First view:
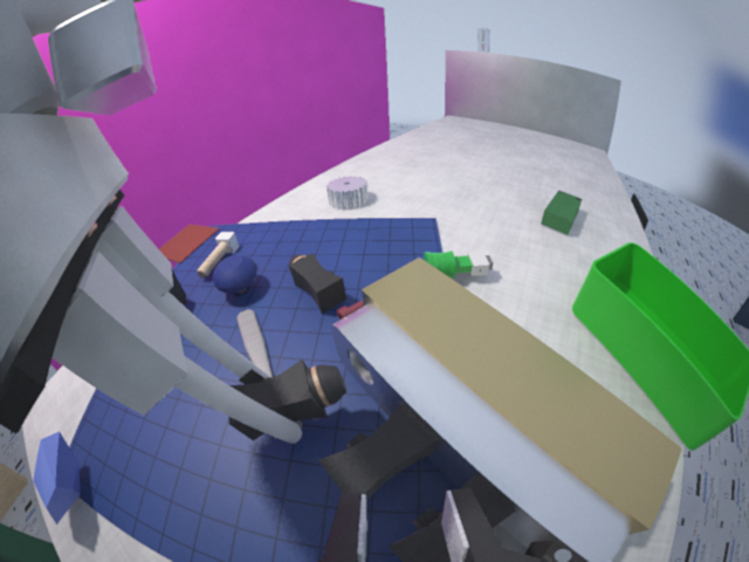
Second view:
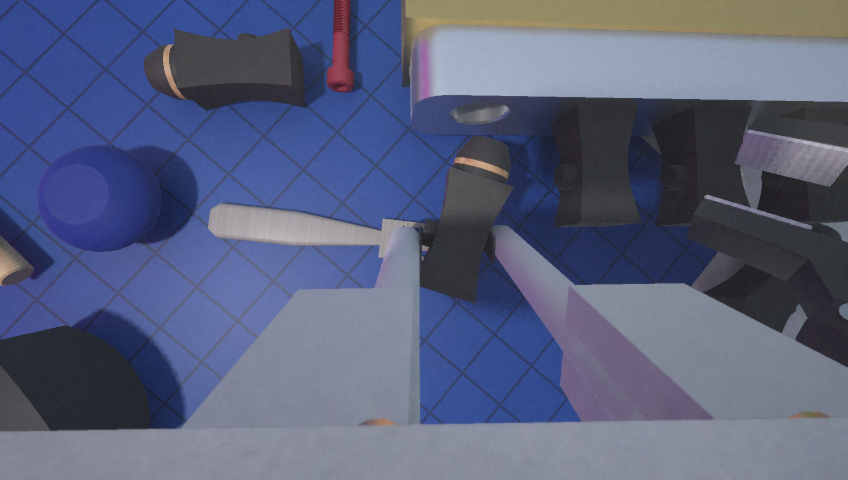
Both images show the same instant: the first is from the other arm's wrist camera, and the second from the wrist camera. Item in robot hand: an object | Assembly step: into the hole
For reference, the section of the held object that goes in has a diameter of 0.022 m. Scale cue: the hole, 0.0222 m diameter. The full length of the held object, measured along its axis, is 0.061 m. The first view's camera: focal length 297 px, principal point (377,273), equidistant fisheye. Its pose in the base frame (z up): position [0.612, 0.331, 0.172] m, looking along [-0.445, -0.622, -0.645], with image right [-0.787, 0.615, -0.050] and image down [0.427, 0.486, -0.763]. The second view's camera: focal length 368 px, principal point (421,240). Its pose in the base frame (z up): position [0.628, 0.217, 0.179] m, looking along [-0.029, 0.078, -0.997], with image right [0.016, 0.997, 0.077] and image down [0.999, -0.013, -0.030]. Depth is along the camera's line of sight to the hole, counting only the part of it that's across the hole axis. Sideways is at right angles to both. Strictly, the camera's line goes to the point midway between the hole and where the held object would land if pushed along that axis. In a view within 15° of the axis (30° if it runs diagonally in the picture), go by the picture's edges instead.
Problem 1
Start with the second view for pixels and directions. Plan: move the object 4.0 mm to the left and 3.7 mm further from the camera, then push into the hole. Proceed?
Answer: Not yet. Swing the object's back end 19° to the right and 3° nearer to the camera, pivoting on its tip. Then make that move, and guide it straight in.
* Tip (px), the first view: (341,378)
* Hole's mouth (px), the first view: (359,366)
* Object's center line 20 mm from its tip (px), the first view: (306,391)
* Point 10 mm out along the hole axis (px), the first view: (344,376)
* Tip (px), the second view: (489,142)
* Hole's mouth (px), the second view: (479,114)
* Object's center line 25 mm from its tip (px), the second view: (470,203)
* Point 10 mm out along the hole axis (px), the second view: (479,138)
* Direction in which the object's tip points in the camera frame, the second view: [0.30, -0.95, -0.08]
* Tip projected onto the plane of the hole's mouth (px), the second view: (489,109)
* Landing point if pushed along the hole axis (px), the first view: (361,365)
